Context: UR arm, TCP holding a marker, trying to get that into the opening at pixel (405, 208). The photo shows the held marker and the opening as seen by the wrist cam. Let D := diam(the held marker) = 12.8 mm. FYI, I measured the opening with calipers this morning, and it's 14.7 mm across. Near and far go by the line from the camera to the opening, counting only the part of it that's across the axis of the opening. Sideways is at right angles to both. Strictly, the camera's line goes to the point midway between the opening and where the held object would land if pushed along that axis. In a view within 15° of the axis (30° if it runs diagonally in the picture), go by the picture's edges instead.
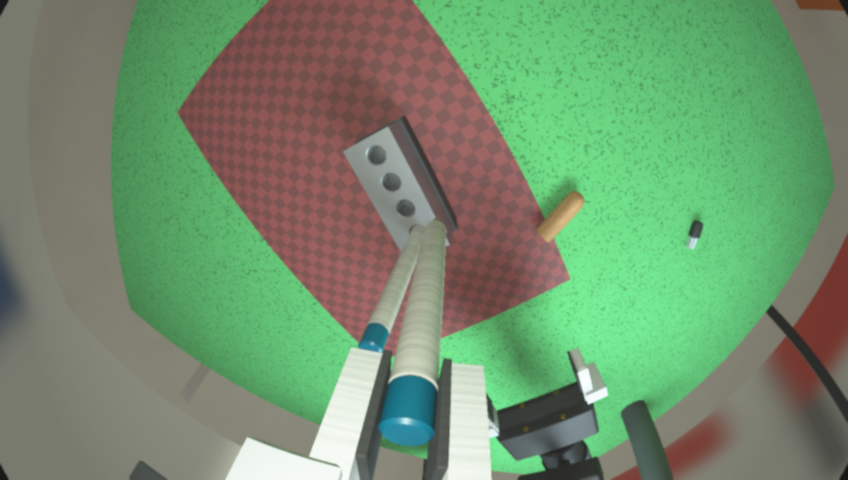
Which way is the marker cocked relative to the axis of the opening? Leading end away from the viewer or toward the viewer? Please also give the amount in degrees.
9 deg away

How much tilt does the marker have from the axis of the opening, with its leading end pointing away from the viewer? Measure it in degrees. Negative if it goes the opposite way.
9

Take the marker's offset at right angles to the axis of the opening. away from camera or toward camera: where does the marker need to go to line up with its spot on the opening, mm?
away from camera, 23.0 mm

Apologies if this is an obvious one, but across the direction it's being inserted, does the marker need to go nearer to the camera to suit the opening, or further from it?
further

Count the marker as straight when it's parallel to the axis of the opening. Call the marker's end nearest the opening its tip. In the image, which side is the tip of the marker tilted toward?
Left

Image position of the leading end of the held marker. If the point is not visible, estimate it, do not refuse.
(436, 217)

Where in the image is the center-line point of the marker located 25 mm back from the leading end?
(434, 231)

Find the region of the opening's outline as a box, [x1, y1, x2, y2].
[396, 200, 414, 217]

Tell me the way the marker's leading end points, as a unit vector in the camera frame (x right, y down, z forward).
[0.08, -0.40, 0.91]

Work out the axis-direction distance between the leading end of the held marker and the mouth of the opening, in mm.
34.5

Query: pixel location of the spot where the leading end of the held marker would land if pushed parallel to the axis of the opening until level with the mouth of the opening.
(443, 197)
